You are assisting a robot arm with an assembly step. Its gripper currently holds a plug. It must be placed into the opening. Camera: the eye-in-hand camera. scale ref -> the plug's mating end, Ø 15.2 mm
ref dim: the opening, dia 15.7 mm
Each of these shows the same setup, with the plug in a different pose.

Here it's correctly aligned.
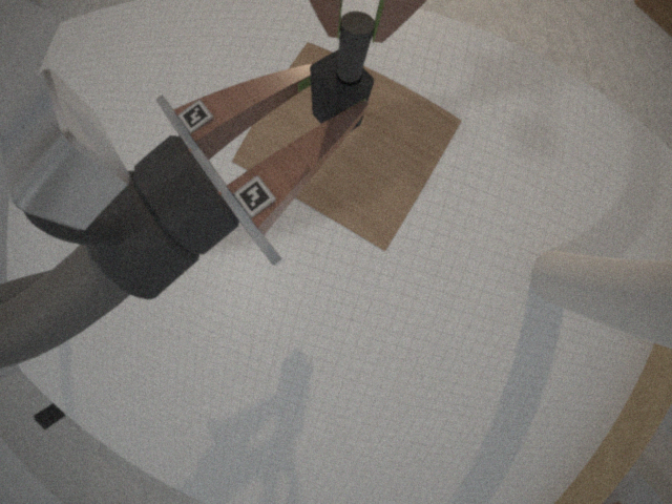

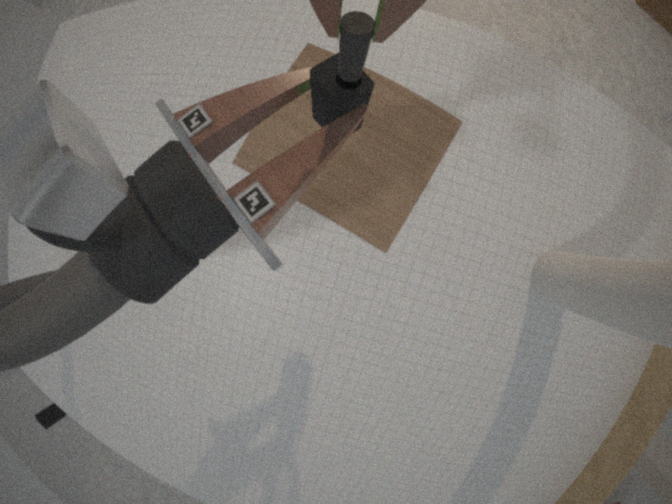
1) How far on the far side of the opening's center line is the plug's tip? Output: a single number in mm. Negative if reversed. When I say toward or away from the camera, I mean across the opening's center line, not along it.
+3.3

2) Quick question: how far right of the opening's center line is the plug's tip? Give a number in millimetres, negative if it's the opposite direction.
+0.2

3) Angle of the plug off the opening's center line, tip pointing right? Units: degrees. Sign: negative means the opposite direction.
+0.4

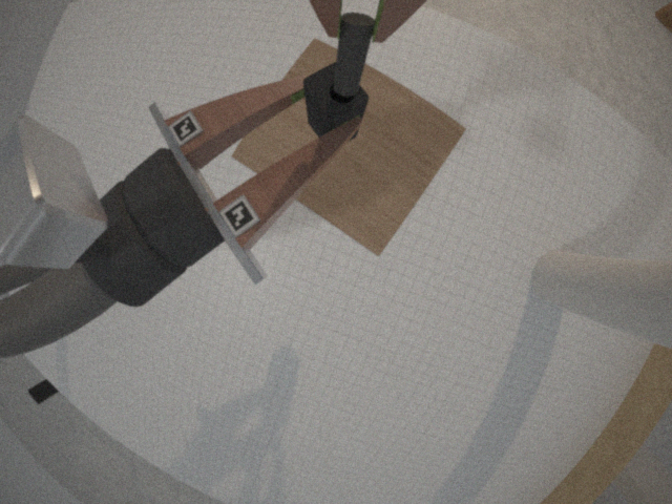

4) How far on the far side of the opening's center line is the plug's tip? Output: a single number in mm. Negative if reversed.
+0.7

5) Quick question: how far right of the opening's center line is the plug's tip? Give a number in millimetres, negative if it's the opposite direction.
+1.6

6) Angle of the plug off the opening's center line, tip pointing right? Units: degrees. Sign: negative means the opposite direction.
-0.8

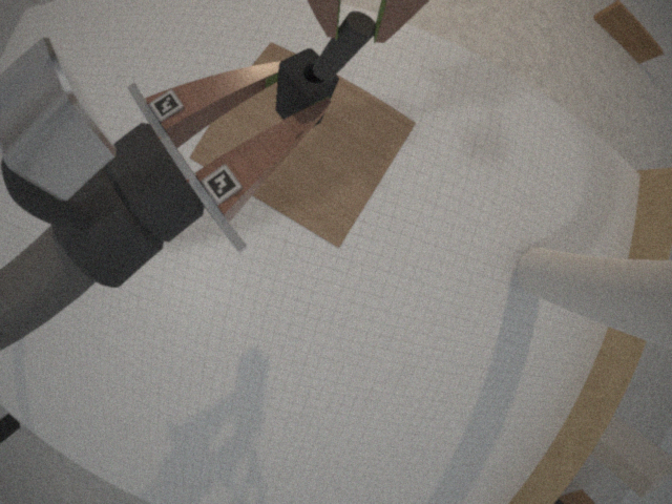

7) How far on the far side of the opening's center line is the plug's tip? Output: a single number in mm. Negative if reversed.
-7.7

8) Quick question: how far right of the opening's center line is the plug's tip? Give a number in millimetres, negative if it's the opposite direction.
+4.5

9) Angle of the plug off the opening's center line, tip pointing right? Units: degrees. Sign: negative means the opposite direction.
-11.9

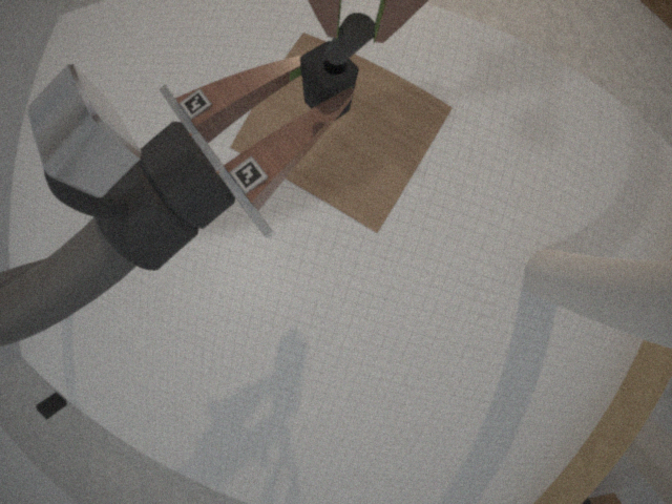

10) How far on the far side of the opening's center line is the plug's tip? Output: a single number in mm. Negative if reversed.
-3.5

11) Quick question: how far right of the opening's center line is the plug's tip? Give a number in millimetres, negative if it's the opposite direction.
0.0

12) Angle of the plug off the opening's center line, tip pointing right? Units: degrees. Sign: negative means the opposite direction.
-12.0

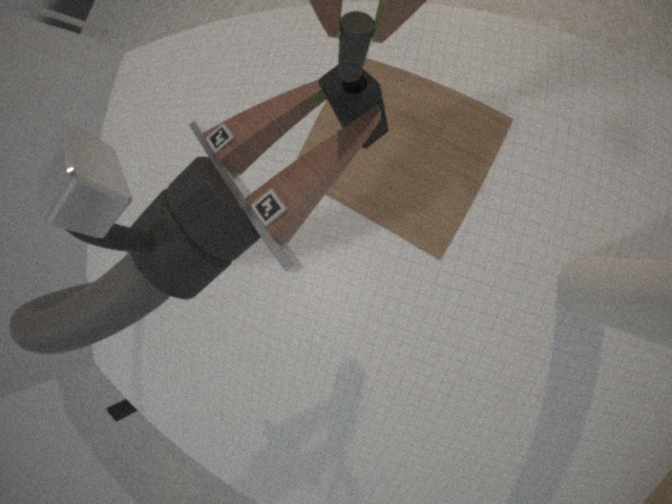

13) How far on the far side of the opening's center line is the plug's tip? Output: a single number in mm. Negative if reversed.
+3.6

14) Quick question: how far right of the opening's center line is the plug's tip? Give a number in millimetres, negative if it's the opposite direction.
-0.9

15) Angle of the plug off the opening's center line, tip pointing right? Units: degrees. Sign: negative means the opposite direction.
-15.3

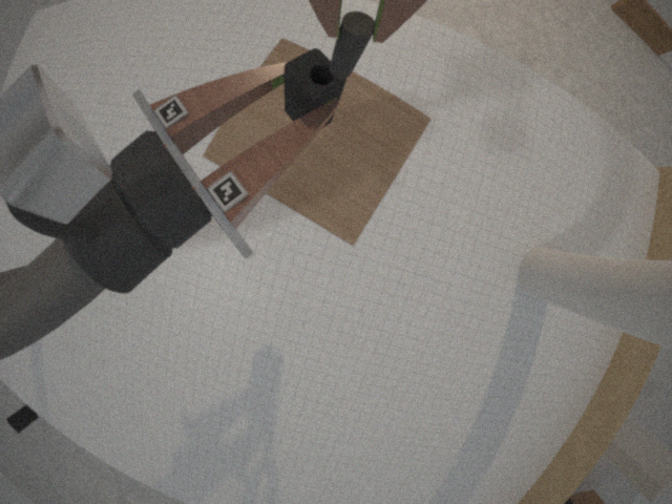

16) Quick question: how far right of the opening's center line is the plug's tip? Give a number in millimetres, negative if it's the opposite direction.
+10.0

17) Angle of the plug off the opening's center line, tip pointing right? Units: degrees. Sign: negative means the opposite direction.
-1.7

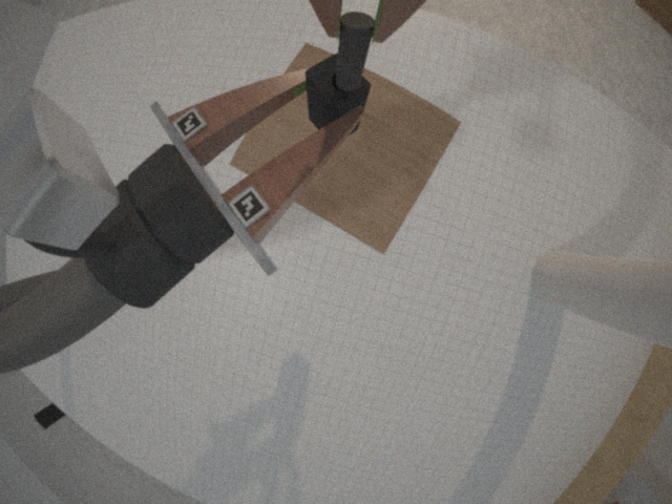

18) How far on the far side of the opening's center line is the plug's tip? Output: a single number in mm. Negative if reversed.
-2.7

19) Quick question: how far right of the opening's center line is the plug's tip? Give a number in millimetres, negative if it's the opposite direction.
+1.9
